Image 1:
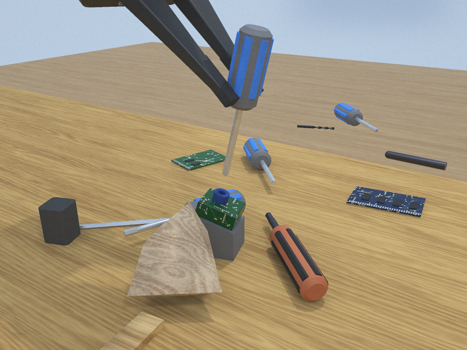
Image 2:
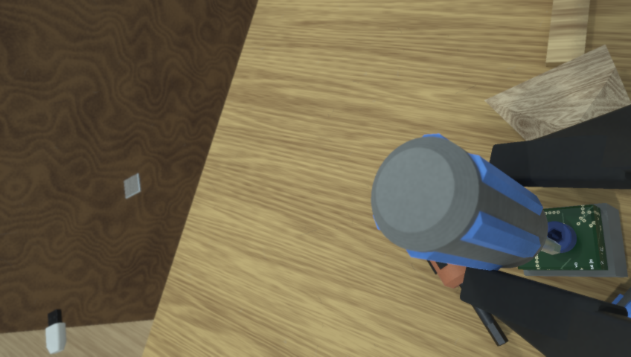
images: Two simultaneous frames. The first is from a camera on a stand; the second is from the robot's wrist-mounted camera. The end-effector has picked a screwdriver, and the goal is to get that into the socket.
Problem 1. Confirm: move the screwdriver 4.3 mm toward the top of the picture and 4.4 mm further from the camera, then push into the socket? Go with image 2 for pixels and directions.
No. Tilt the screwdriver's tail end 3° toward the bottom of the picture and 4° further from the camera, pivoting on its tip. Roll it 15° anticlockwise, as seen from its tail end. Then make that move, and guide it straight in.
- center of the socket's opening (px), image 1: (222, 192)
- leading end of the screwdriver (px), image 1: (225, 174)
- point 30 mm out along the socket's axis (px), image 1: (233, 157)
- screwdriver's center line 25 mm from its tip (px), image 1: (231, 144)
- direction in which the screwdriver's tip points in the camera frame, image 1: [-0.20, 0.86, 0.47]
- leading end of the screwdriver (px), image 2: (554, 248)
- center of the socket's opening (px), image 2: (554, 236)
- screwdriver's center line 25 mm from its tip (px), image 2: (535, 240)
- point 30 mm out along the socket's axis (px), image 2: (525, 228)
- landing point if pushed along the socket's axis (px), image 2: (564, 250)
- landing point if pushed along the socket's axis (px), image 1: (220, 187)

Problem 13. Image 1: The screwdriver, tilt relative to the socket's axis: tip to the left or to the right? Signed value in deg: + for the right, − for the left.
5

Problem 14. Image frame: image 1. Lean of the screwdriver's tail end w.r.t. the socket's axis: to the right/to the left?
left
